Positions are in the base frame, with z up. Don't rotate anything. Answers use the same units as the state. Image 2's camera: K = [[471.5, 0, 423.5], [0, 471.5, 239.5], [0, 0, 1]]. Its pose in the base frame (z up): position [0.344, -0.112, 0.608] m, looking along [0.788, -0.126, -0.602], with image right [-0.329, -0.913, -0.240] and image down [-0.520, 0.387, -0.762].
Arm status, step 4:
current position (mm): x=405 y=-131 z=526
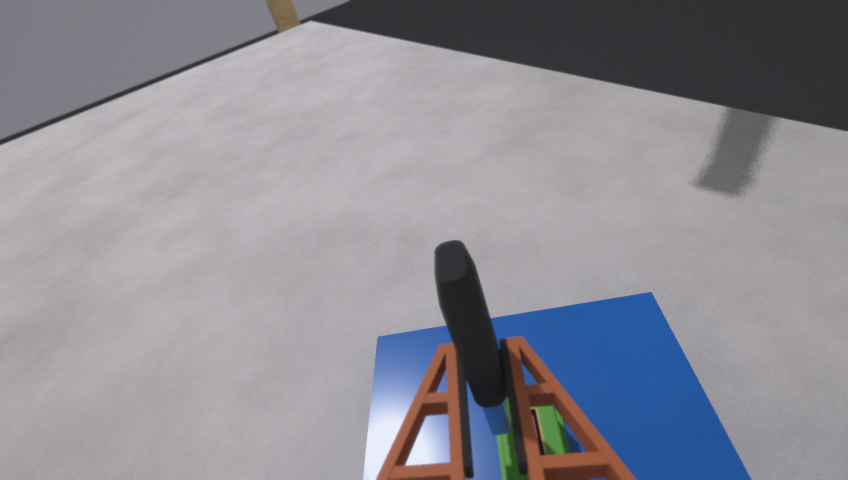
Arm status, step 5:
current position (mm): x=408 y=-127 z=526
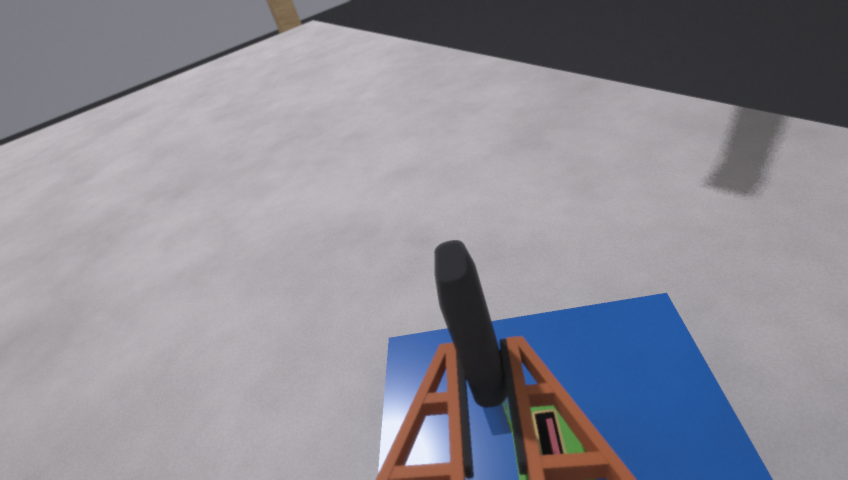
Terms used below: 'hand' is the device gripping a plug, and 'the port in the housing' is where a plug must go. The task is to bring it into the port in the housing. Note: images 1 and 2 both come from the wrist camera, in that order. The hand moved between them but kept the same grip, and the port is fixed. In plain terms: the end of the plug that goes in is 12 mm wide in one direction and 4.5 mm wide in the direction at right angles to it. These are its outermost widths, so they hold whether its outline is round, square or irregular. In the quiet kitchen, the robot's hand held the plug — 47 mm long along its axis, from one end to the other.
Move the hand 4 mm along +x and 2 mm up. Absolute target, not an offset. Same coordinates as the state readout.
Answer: x=412 y=-127 z=528
